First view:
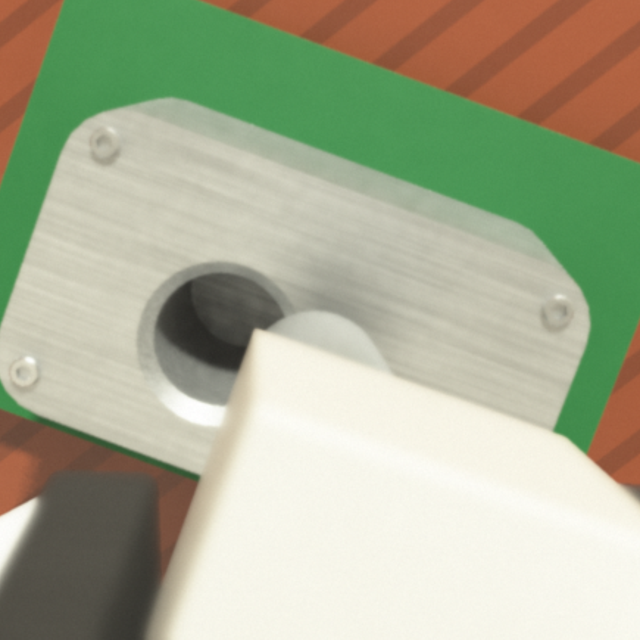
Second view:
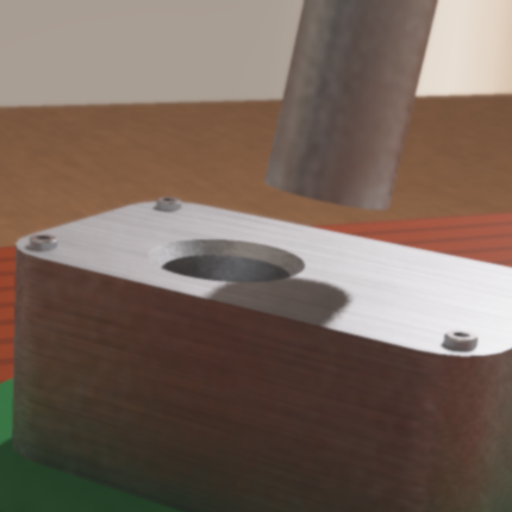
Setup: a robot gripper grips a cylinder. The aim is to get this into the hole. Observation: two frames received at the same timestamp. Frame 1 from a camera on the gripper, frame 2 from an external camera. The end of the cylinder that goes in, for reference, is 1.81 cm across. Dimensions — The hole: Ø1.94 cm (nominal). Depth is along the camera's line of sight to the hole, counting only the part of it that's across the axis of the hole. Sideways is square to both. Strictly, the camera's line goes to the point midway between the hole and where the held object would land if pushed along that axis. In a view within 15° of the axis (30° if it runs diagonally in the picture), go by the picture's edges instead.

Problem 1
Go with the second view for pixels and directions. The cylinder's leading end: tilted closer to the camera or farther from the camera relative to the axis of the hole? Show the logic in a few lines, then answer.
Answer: If it were straight, the cylinder would be seen about 77° from end-on
It's seen about 83° from end-on
Its rear end leans 83 - 77 = 6° farther from the camera, so its leading end points closer to the camera
So: closer
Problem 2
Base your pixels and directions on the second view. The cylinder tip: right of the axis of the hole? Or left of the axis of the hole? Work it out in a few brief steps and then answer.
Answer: Leading end at (326, 194), hole at (226, 259)
Gap along the axis ≈ 11.7 mm
Pushed straight in, it lands at (319, 272)
Its miss has a component of 93.5 px right
Scale that way ≈ 6.82 px/mm
Offset = 93.5 / 6.82 = 13.7 mm
So: right
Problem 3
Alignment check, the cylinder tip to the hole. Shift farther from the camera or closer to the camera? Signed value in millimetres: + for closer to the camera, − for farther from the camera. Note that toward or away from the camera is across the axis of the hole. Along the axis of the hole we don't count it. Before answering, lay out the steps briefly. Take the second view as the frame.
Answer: The second view: leading end at (326, 194), hole at (226, 259)
The first view: leading end at (313, 382), hole at (219, 344)
Let g be the gap along the axis, d the offset away from the second view's camera, and s the offset to the right in the second view
s ≈ 13.7 mm
In the second view it looks 10.3 mm out along the axis: 0.96 g + 0.27 d - 0.01 s = 10.3
In the first view it looks -1.4 mm out along the axis: 0.32 g - 0.76 d - 0.56 s = -1.4
Solving: g = 11.8 mm, d = -3.3 mm
So: -3.3
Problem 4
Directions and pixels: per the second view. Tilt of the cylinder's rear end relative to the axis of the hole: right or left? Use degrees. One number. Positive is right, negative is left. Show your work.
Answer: Leading end at (326, 194)
20 mm back along its center line: (358, 53)
If it were straight, that would be at (339, 52)
The difference has a component of 19.4 px right
At about 7.25 px/mm, that's 19.4 / 7.25 = 2.7 mm
Its rear end leans asin(2.7 / 20) = 8° that way, so its leading end points left
So: 8
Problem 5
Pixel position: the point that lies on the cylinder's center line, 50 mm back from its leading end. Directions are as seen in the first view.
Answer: (348, 518)
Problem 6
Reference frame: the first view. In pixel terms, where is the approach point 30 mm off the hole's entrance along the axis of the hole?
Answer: (176, 423)
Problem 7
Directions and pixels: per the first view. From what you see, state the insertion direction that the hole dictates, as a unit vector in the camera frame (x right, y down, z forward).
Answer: [0.02, -0.06, 1.00]
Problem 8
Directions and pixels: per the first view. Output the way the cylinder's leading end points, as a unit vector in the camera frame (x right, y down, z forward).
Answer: [-0.10, 0.05, 0.99]
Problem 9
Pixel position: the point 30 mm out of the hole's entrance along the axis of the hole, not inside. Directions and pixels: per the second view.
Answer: (240, 55)
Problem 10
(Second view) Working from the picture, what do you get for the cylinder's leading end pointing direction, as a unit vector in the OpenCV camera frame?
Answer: [-0.19, 0.95, 0.25]
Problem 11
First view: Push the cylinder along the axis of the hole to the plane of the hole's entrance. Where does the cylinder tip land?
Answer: (319, 354)
